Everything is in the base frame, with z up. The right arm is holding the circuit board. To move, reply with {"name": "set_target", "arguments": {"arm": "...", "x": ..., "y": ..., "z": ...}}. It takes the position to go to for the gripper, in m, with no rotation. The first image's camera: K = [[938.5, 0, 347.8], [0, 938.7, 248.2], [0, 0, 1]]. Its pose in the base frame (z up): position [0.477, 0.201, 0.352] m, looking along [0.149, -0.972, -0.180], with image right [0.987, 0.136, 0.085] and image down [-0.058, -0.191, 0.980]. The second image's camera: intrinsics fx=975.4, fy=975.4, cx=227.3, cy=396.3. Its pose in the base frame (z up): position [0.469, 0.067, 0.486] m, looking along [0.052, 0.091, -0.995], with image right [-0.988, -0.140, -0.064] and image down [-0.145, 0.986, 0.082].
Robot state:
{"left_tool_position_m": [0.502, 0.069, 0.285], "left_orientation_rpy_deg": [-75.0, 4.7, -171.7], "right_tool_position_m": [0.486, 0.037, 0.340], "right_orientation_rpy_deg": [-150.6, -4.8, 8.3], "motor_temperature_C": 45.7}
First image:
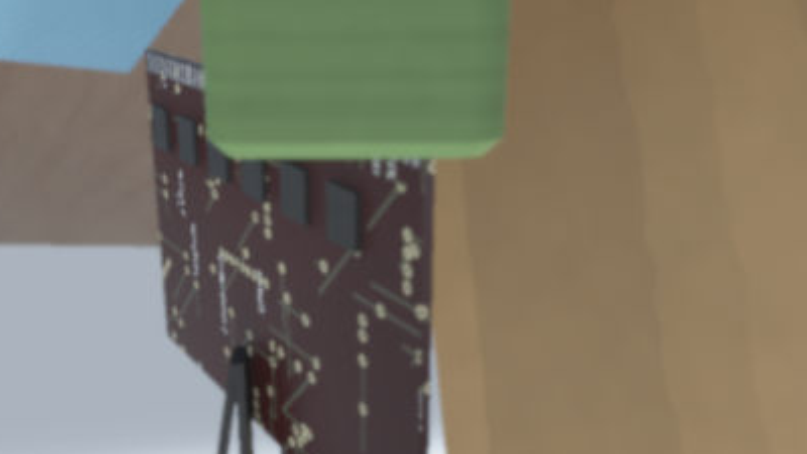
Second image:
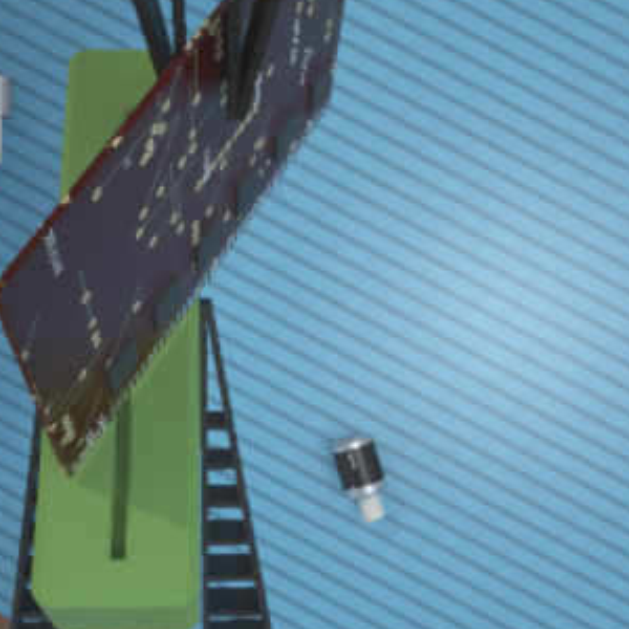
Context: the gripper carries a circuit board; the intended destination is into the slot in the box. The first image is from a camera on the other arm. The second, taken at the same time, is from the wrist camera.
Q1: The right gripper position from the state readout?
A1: [0.486, 0.037, 0.340]

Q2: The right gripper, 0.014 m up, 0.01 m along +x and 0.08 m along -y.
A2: {"name": "set_target", "arguments": {"arm": "right", "x": 0.496, "y": -0.043, "z": 0.354}}
